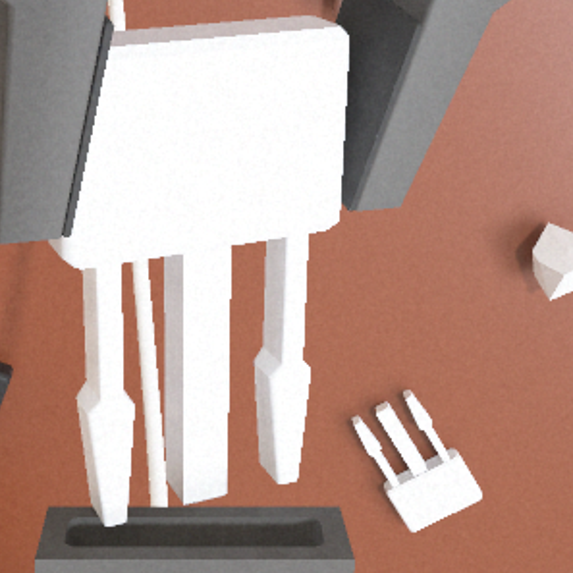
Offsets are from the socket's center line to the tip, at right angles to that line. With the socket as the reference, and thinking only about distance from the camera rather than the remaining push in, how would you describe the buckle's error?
Further from the camera than the target
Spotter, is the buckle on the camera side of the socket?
No
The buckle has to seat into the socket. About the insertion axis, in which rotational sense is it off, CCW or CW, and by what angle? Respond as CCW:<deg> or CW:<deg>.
CCW:23
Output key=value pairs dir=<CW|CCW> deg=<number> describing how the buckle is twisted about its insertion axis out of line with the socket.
dir=CCW deg=23
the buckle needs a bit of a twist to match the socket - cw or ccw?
cw
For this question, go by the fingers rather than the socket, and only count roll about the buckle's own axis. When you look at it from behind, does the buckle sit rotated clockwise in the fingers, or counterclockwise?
clockwise
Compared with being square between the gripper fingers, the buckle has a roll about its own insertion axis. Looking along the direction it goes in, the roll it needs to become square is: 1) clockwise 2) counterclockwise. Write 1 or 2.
2
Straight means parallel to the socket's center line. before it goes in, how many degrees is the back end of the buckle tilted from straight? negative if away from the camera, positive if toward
+9°
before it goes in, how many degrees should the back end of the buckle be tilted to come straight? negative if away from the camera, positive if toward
-9°
